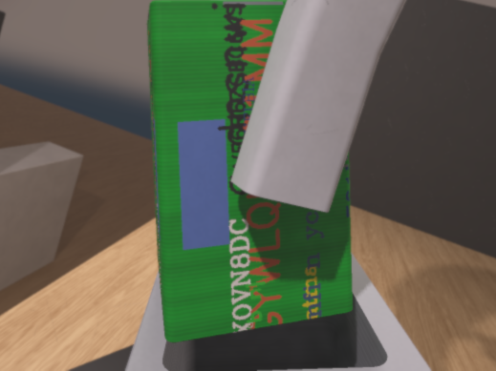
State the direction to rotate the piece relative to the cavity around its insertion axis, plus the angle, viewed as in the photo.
clockwise, 11.3°

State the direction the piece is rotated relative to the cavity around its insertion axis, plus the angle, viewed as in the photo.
counterclockwise, 11.3°

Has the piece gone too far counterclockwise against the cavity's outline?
Yes

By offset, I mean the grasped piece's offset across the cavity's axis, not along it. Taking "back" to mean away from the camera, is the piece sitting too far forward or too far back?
too far back

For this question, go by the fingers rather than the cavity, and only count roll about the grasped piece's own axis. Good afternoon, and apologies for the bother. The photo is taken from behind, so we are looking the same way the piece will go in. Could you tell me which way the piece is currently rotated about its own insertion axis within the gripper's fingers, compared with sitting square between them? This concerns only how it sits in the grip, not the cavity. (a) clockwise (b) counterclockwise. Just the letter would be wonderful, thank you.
a

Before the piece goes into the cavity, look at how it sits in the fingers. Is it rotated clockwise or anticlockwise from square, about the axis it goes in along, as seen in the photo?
It's rotated clockwise from square.

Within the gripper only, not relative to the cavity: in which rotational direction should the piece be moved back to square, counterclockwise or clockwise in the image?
Counterclockwise

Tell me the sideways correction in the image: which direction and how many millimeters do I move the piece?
Right, 4.6 mm

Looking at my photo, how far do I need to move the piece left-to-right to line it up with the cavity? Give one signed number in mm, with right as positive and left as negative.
+4.6 mm
